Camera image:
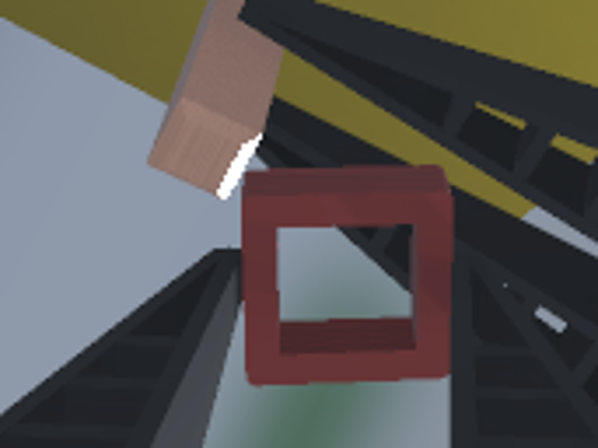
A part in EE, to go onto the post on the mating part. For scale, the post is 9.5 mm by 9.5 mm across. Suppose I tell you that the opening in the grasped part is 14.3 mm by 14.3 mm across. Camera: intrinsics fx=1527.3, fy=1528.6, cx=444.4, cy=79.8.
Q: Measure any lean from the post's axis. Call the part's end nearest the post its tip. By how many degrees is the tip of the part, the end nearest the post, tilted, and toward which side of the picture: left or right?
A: 5° to the left

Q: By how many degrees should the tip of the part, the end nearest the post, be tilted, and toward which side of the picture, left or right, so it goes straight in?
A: 5° to the right

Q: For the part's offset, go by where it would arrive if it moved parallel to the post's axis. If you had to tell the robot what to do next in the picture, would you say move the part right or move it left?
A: I'd say move it left.

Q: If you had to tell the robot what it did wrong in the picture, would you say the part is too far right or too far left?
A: I'd say it's too far right.

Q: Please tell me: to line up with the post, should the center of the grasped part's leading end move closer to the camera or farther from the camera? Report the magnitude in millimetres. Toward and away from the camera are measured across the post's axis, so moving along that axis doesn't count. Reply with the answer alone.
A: 6 mm closer

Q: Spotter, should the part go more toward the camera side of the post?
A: Yes

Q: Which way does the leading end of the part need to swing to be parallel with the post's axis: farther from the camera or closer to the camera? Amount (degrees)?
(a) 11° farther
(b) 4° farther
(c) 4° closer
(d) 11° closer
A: d

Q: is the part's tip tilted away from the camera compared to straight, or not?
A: yes

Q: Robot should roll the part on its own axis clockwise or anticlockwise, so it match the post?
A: clockwise

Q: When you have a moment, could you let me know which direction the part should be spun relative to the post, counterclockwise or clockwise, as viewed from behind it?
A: Clockwise

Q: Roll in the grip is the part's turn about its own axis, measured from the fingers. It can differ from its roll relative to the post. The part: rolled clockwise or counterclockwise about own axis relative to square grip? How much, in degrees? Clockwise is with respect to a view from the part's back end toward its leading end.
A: 1° counterclockwise
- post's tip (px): [201, 156]
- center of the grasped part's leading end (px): [345, 258]
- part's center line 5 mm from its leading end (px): [347, 279]
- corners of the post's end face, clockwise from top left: [185, 118], [243, 145], [217, 192], [160, 166]
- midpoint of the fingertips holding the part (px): [347, 271]
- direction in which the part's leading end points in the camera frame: [-0.10, -0.31, 0.94]
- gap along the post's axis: 5 mm
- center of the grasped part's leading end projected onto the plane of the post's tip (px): [348, 234]
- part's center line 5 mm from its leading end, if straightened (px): [341, 285]
